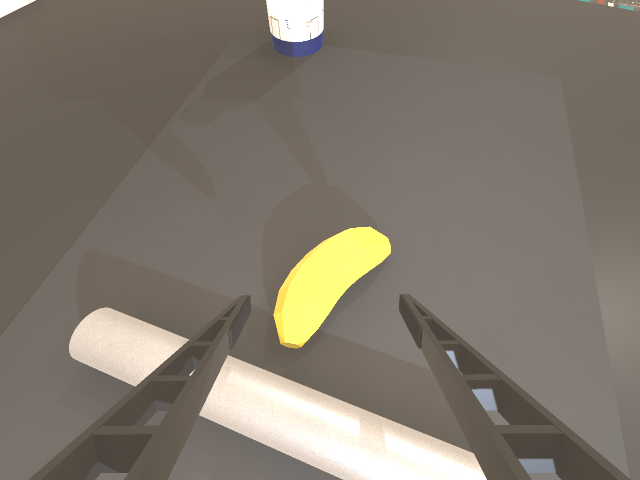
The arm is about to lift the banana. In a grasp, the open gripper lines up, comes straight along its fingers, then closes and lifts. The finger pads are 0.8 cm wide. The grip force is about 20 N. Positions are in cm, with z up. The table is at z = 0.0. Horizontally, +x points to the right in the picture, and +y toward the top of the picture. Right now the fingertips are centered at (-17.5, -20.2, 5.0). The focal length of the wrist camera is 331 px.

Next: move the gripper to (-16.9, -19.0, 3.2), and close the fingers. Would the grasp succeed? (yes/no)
no
